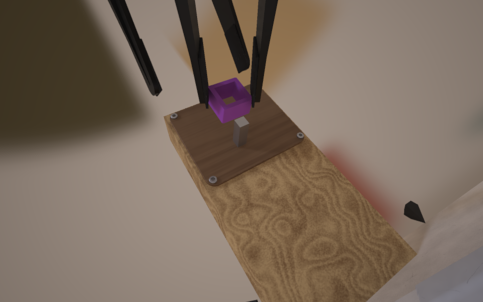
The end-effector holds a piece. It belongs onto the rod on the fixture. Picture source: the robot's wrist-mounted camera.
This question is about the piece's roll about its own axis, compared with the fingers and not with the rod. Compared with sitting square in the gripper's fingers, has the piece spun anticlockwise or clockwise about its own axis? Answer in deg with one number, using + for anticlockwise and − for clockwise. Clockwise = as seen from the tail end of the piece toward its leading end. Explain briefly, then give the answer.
Across its leading end, its midline runs from (214, 112) to (241, 102)
Square in the fingers, that would run from (212, 106) to (243, 108)
So it's rolled about 30° anticlockwise
Final answer: 30
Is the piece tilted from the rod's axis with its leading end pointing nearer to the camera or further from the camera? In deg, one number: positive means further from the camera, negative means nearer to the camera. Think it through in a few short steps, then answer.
If it were straight, the piece would be seen about 44° from end-on
It's seen about 42° from end-on
Its tail end leans 44 - 42 = 2° nearer to the camera, so its leading end points further from the camera
Final answer: 2
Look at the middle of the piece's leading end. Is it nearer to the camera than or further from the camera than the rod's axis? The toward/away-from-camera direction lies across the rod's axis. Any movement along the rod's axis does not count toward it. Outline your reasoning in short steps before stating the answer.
Leading end at (228, 107), rod at (241, 121)
Gap along the axis ≈ 23.9 mm
Pushed straight on, it lands at (227, 128)
Its miss has a component of 7.8 px nearer to the camera
Scale that way ≈ 0.96 px/mm
Offset = 7.8 / 0.96 = 8.1 mm
Final answer: nearer
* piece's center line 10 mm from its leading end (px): (229, 97)
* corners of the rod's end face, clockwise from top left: (234, 120), (243, 116), (249, 123), (240, 127)
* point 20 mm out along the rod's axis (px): (243, 104)
